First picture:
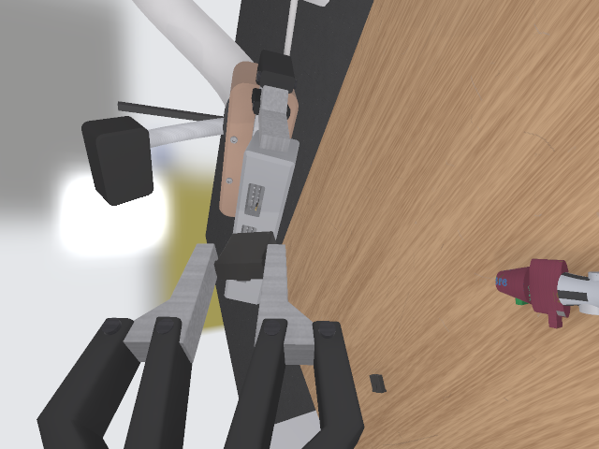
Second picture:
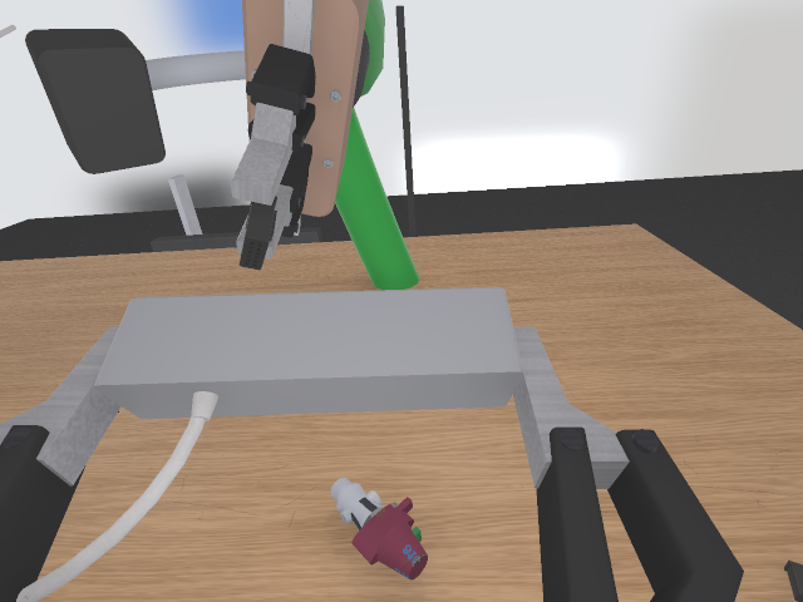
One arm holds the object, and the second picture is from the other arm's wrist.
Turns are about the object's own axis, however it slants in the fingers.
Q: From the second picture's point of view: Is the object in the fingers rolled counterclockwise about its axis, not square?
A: No
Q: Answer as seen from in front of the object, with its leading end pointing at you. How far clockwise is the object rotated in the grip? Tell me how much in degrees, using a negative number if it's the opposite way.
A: 11
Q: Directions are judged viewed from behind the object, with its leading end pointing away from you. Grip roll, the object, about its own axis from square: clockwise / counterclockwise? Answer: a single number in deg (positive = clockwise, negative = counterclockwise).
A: -11
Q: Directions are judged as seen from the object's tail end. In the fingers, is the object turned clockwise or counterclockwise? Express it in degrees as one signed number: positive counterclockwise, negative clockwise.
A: 11
